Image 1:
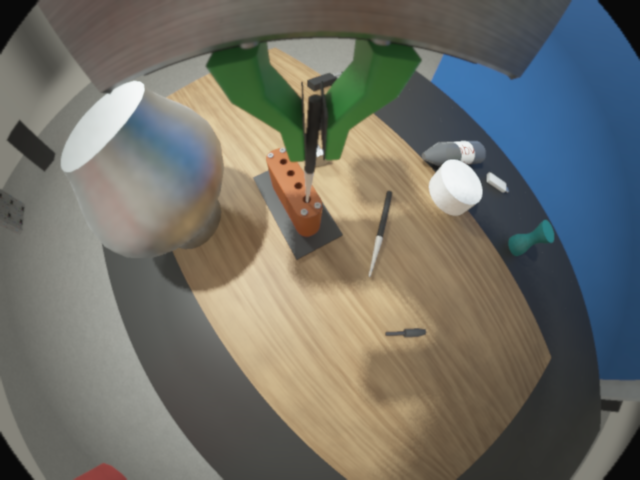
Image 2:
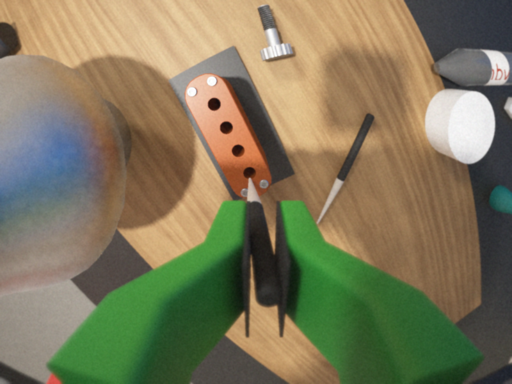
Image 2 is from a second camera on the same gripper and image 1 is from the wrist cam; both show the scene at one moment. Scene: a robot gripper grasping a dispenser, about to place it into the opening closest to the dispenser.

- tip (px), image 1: (307, 201)
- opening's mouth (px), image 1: (306, 199)
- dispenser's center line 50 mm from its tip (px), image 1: (310, 156)
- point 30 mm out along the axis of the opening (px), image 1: (306, 176)
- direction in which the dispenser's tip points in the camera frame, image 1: [-0.08, 0.32, 0.94]
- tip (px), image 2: (249, 179)
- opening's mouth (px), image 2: (249, 173)
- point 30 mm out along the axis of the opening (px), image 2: (250, 195)
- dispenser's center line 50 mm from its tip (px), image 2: (257, 222)
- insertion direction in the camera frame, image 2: [-0.04, -0.37, 0.93]
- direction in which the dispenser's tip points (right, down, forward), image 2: [-0.07, -0.33, 0.94]
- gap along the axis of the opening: 1 mm
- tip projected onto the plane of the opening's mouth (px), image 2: (249, 178)
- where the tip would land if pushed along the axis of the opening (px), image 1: (307, 202)
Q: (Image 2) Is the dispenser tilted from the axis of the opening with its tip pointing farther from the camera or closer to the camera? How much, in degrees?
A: farther, 2°
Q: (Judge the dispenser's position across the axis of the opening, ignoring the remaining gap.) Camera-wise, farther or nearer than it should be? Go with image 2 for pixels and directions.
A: Farther
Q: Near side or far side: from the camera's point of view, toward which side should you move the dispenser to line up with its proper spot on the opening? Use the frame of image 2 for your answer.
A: Near side
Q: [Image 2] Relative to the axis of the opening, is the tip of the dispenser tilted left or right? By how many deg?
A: left, 2°
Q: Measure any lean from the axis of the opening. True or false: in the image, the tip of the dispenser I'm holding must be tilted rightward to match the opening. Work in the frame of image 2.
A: True
